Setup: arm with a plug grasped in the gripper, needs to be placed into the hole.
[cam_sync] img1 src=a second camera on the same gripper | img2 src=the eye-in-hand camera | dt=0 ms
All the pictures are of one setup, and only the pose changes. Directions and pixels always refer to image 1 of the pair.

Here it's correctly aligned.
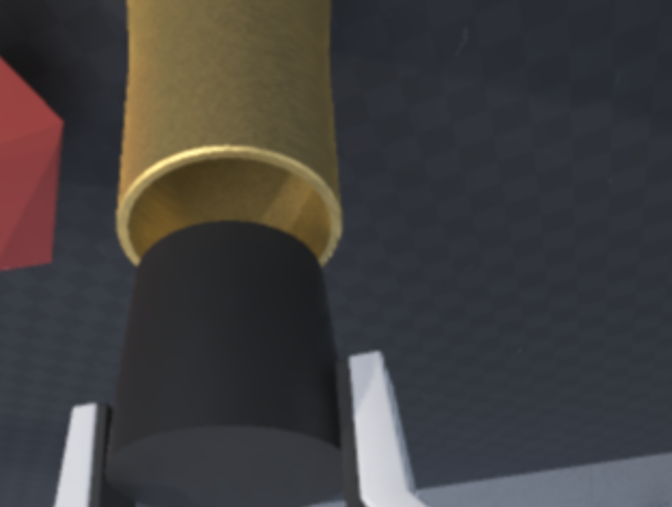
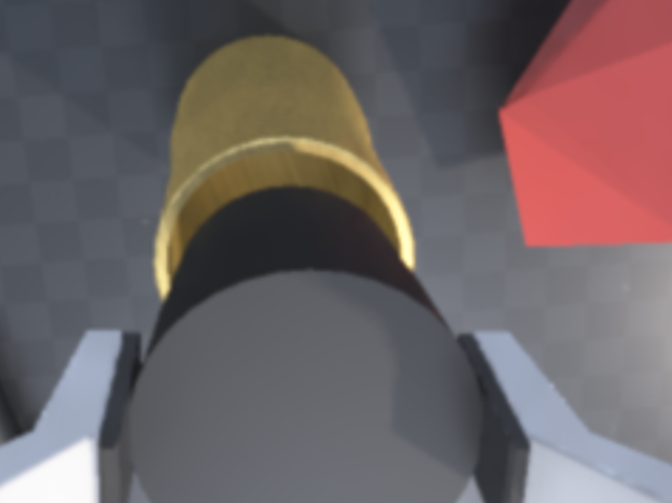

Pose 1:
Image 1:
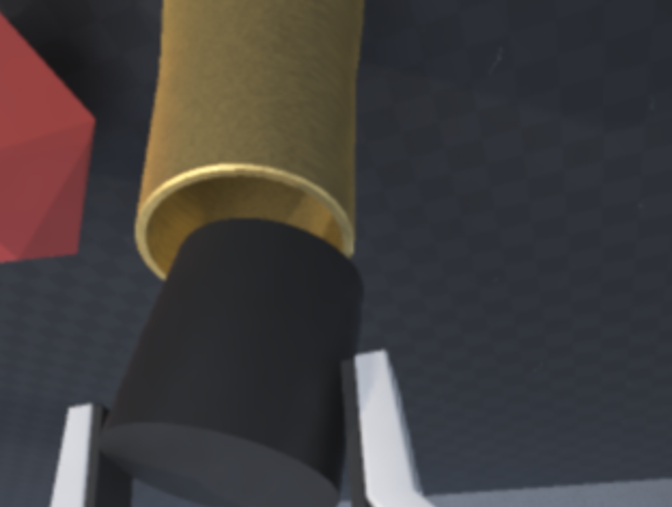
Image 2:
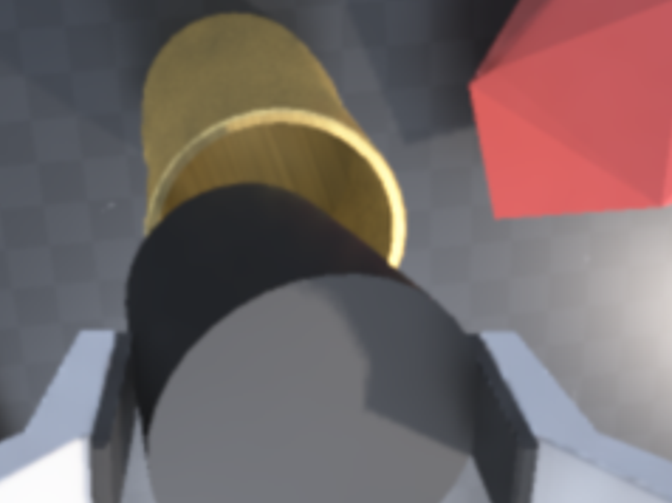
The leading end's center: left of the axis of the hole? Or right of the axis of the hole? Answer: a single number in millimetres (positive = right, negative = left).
4.7

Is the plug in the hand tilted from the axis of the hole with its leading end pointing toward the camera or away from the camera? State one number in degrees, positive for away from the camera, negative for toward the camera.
-2.4

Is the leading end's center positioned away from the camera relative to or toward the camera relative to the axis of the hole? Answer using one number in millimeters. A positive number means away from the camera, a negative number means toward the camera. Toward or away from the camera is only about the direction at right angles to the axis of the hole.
-5.4

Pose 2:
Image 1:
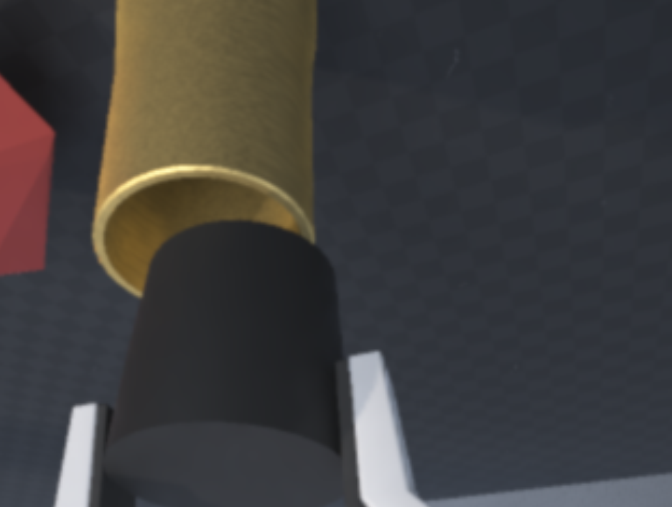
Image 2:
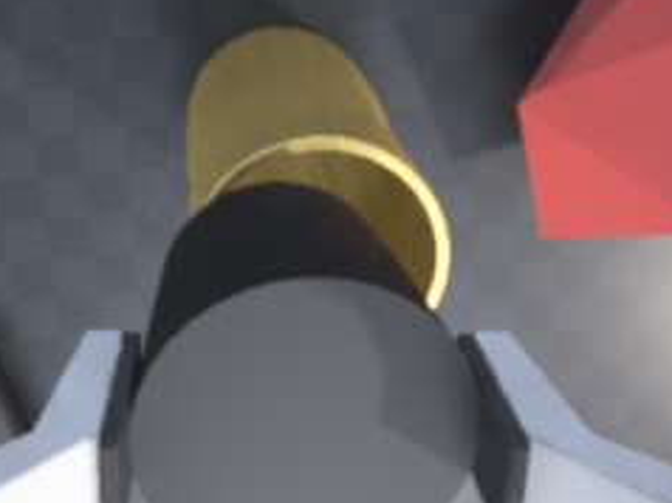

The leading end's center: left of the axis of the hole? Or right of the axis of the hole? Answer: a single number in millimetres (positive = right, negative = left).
6.6

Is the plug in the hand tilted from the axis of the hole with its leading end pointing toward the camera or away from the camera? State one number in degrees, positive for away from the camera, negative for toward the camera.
0.3

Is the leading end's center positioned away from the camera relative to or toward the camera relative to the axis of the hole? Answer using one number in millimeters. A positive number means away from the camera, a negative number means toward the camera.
-2.5

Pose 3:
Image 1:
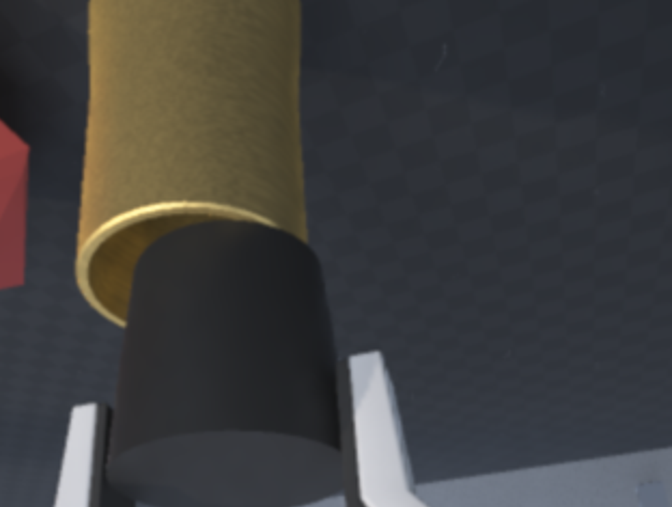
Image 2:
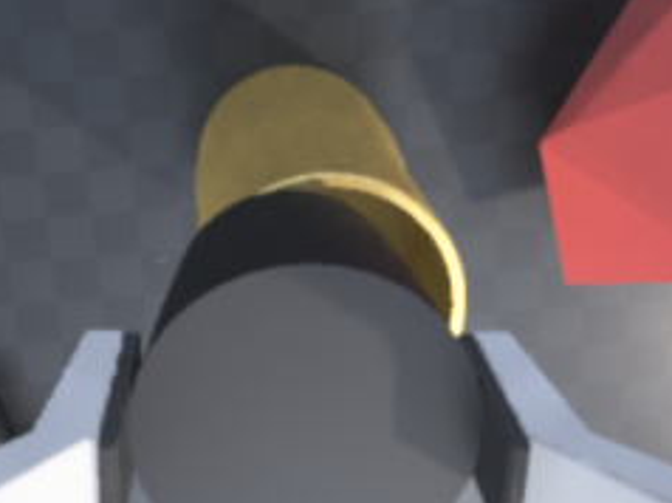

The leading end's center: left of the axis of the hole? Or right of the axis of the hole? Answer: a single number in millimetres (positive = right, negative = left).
5.6

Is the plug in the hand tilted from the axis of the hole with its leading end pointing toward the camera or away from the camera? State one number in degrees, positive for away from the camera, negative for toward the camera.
0.0

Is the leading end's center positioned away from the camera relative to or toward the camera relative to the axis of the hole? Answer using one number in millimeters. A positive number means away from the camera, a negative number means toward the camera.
-0.7

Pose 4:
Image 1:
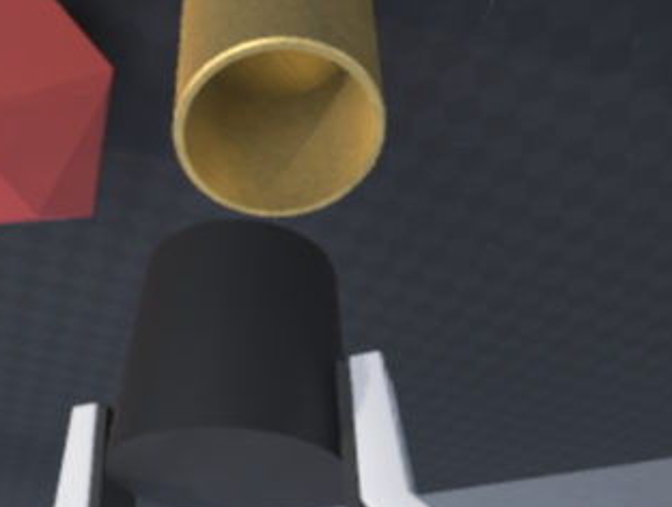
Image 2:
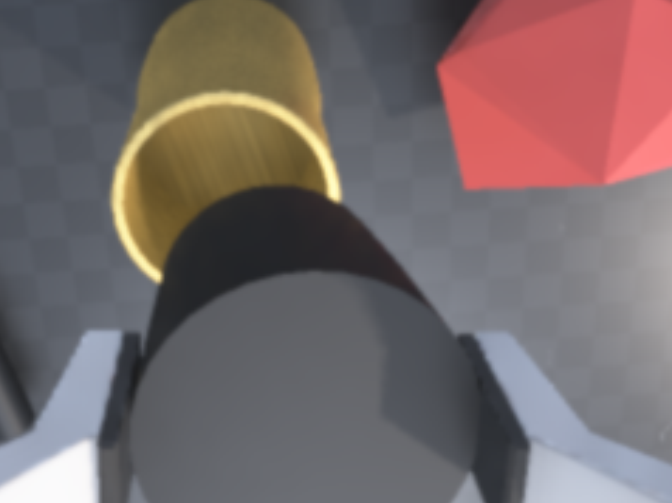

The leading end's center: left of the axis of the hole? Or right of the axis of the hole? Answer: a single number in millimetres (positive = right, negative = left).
-6.4

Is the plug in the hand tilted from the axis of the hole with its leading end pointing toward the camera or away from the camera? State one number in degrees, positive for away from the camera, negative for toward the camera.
-4.1

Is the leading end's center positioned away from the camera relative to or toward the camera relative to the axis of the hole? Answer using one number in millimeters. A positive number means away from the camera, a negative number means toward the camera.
2.0

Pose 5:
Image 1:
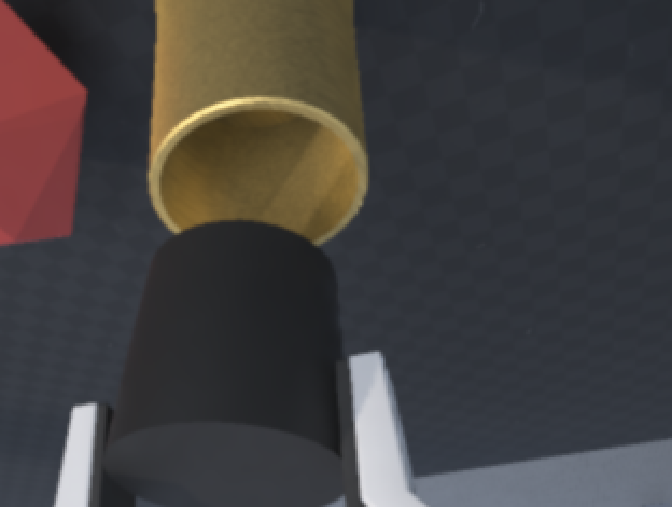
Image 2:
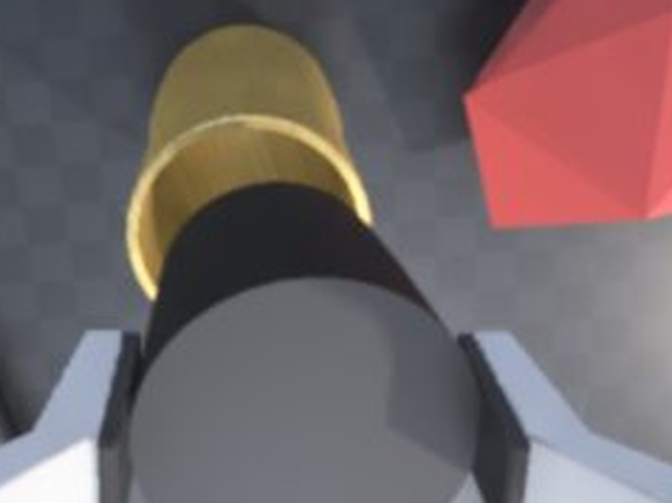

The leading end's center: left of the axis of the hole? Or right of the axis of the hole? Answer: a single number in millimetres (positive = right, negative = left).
-2.9

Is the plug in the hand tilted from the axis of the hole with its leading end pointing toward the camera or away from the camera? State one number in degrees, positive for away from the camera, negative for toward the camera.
0.8

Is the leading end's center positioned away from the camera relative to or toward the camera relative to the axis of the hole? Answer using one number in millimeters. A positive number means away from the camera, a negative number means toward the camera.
0.8
